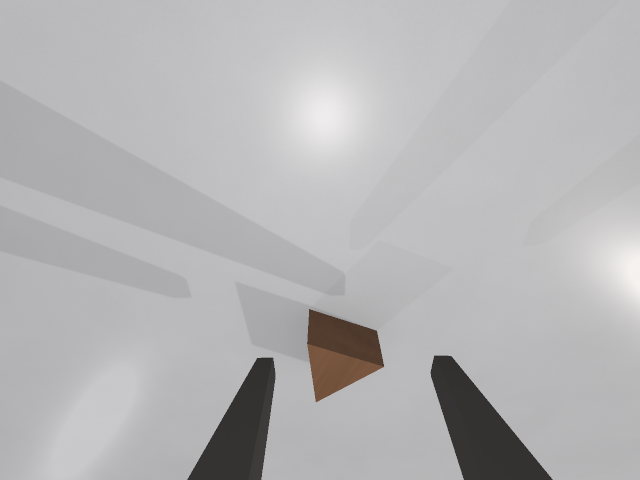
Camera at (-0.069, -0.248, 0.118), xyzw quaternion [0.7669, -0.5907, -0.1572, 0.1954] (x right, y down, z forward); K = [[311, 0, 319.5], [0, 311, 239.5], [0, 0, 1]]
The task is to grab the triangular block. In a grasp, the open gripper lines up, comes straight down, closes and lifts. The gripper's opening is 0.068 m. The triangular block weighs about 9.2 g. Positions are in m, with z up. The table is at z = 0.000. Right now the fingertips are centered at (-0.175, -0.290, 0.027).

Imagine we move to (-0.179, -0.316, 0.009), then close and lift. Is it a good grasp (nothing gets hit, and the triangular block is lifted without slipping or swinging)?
No

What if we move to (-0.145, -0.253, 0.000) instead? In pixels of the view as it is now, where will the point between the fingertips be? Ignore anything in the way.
(289, 257)

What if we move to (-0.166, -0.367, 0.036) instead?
(536, 403)
